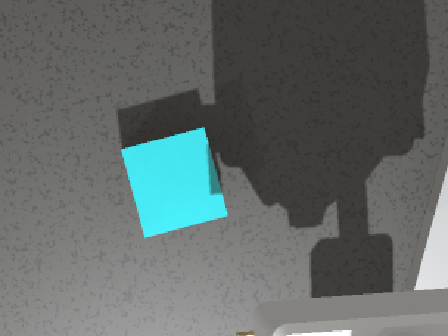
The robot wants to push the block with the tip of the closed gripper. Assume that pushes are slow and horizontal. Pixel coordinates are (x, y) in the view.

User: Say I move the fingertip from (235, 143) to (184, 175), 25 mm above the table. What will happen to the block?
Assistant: It slides along with almost no turn.
